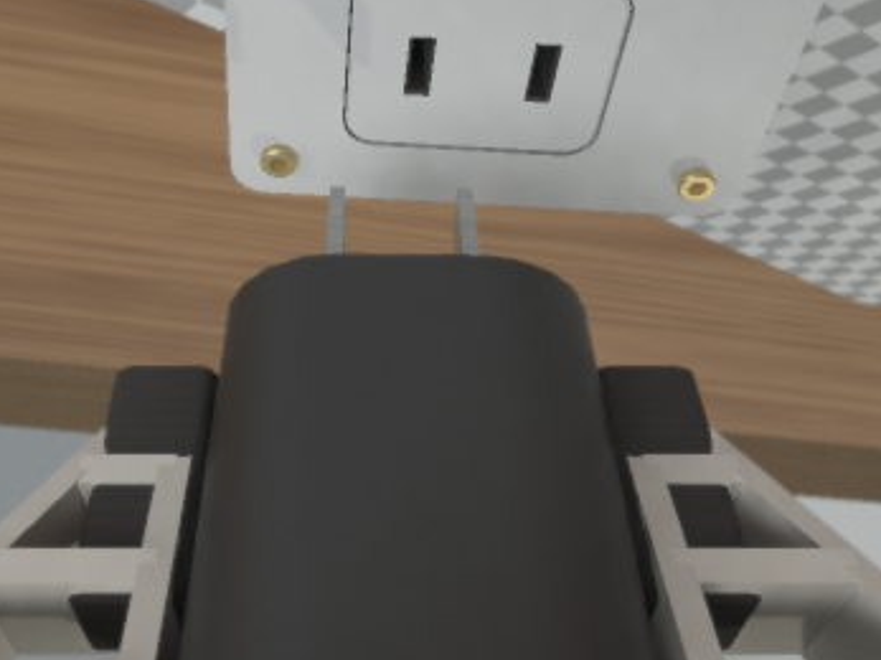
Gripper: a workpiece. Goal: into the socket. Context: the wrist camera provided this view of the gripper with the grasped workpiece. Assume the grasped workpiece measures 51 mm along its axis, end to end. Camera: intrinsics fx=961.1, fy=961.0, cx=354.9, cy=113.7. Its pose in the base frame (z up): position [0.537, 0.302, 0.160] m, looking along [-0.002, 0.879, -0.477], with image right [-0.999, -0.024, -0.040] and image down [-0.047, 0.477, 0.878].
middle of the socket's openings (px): (481, 70)
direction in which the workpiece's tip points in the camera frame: [0.02, -0.66, 0.75]
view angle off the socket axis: 38°
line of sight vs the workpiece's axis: 47°
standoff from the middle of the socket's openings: 9.3 mm
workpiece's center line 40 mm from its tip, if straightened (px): (407, 613)
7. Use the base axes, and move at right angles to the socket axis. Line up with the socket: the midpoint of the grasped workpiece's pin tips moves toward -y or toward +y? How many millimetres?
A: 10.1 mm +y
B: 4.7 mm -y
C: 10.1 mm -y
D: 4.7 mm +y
C
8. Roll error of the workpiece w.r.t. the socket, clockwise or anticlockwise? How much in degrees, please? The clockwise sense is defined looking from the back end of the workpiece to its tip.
anticlockwise, 3°
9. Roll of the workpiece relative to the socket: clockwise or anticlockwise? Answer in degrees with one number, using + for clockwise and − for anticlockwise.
-3
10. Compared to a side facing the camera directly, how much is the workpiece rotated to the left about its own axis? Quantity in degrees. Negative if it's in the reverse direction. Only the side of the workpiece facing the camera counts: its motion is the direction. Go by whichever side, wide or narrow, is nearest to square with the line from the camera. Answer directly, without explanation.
-3
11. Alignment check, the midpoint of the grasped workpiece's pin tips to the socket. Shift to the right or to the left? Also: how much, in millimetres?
right, 9.2 mm
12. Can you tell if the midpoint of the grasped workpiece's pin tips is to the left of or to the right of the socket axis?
left
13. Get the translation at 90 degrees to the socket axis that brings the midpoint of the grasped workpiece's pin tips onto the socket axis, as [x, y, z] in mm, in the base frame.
[-7.7, -10.1, -4.0]
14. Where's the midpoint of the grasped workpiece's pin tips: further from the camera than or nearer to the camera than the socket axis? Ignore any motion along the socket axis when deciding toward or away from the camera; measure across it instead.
further
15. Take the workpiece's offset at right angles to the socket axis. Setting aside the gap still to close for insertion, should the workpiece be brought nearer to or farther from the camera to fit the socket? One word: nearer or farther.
nearer
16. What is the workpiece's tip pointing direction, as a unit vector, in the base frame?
[0.01, 0.35, -0.94]
